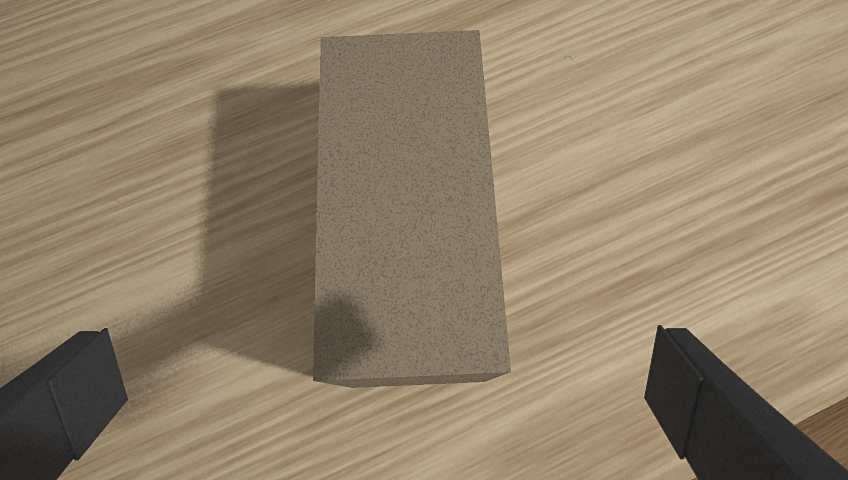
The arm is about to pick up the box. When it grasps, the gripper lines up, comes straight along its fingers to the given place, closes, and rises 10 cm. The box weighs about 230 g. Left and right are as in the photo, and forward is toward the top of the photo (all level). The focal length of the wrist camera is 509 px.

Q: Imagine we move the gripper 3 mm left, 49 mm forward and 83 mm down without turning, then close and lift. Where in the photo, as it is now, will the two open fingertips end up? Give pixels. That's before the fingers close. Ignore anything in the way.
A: (258, 251) and (536, 248)

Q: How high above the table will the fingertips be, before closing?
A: 85 mm

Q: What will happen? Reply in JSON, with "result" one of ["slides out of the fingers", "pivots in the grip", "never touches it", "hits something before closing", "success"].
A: {"result": "success"}

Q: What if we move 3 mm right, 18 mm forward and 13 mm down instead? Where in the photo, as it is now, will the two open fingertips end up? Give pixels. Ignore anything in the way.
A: (175, 292) and (629, 289)

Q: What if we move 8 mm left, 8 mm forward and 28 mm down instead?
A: (158, 342) and (572, 339)
